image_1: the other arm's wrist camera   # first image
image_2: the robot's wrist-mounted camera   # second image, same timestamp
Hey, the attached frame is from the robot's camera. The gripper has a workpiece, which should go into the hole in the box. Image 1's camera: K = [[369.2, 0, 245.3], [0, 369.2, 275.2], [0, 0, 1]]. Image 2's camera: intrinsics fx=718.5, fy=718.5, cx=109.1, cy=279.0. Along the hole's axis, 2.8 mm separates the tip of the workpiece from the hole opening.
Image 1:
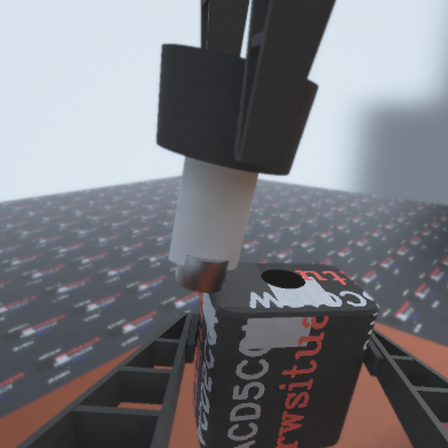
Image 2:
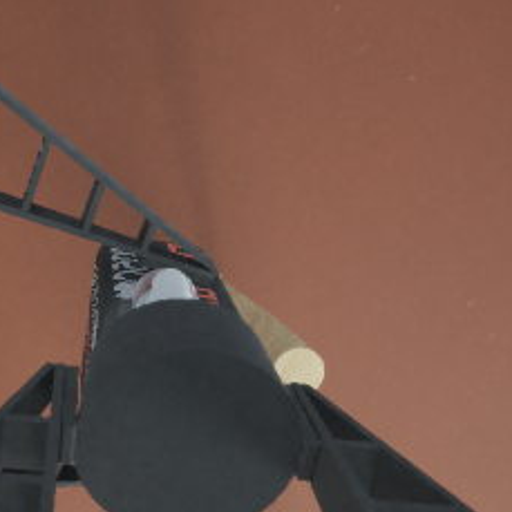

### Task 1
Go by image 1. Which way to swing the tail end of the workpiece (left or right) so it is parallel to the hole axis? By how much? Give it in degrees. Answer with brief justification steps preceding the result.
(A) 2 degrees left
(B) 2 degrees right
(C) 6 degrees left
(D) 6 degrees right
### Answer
Leading end at [199, 281]
50 mm back along its center line: [241, 69]
If it were straight, that would be at [215, 63]
The difference has a component of 26.0 px right
At about 4.83 px/mm, that's 26.0 / 4.83 = 5.4 mm
Its tail end leans asin(5.4 / 50) = 6° that way, so its leading end points left
So: C
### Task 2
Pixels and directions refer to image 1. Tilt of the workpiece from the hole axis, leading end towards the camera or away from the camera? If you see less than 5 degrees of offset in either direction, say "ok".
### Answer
ok
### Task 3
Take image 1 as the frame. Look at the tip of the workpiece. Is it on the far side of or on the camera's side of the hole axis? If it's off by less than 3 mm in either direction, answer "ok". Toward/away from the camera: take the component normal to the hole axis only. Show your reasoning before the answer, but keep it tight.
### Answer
Image 1: leading end at [199, 281], hole at [283, 278]
Image 2: leading end at [163, 295], hole at [177, 405]
Let g be the gap along the axis, d the offset away from image 1's camera, and s the offset to the right in image 1
s ≈ -23.0 mm
In image 1 it looks -4.5 mm out along the axis: 0.91 g + 0.41 d + 0.05 s = -4.5
In image 2 it looks 2.4 mm across the axis (right is positive): 0.79 d - 0.61 s = 2.4
Solving: g = 3.0 mm, d = -14.7 mm
So: Camera's side
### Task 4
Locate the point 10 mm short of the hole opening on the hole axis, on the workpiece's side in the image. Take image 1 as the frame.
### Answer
[288, 247]
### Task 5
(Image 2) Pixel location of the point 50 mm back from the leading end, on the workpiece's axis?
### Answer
[187, 448]
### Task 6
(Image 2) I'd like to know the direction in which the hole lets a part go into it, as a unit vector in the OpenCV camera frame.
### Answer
[-0.02, -0.32, 0.95]
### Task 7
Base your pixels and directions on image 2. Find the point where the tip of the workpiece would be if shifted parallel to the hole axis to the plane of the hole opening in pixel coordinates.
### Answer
[162, 291]
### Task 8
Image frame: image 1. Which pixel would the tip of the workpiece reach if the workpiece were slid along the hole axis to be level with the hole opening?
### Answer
[199, 291]
